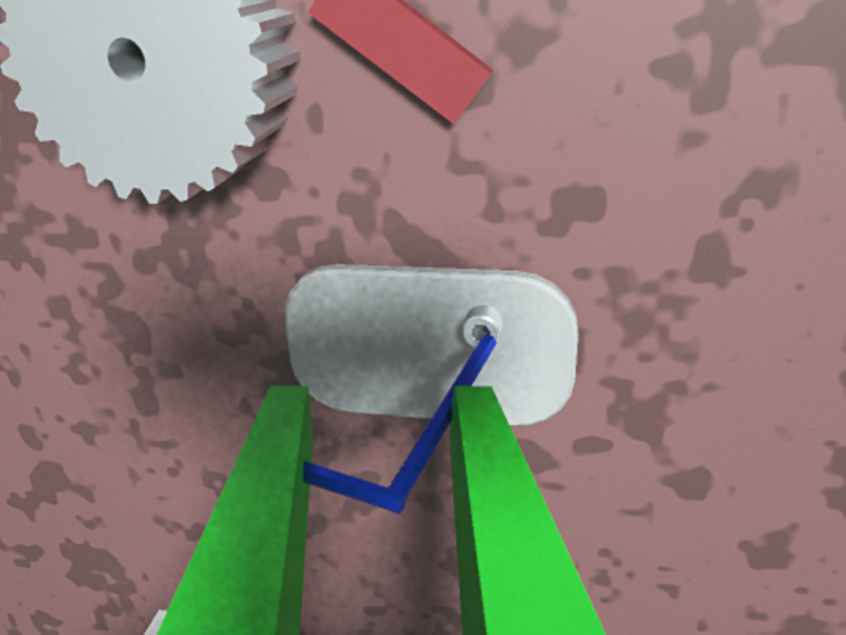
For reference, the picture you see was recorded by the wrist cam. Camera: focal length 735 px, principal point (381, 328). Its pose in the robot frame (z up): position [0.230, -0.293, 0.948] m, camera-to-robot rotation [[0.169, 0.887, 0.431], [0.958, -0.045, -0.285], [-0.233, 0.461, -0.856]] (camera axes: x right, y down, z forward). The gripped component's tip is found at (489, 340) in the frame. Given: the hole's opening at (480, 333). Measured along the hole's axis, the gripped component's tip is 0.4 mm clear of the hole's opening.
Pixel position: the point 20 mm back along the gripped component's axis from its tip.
(451, 403)

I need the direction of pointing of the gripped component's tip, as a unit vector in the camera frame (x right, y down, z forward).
[0.42, -0.50, 0.76]

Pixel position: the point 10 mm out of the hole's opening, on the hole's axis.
(473, 360)

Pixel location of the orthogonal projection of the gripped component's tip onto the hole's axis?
(480, 334)

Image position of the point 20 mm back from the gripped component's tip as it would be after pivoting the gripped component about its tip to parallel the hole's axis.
(475, 399)

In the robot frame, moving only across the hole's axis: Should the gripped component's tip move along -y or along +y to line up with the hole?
-y

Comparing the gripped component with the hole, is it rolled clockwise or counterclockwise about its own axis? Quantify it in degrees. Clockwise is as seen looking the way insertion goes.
4 degrees clockwise

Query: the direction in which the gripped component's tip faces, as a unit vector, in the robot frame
[-0.05, 0.21, -0.98]

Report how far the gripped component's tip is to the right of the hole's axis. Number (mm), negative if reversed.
2

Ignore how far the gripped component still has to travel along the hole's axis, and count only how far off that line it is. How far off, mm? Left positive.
-2 mm

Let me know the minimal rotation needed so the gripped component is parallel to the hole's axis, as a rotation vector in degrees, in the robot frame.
[-12, -3, 0]

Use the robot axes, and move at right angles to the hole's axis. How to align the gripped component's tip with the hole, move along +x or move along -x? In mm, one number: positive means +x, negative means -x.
-1

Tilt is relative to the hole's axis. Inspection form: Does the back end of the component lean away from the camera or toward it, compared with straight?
The back end leans 6° away from the camera.

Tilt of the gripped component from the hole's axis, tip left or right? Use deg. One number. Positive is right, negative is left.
11

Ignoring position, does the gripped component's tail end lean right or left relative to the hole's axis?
Left

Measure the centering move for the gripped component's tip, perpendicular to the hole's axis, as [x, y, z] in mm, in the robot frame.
[-1.3, -1.5, 0.0]

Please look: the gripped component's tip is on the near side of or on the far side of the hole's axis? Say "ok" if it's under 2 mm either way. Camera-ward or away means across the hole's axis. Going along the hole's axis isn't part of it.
ok
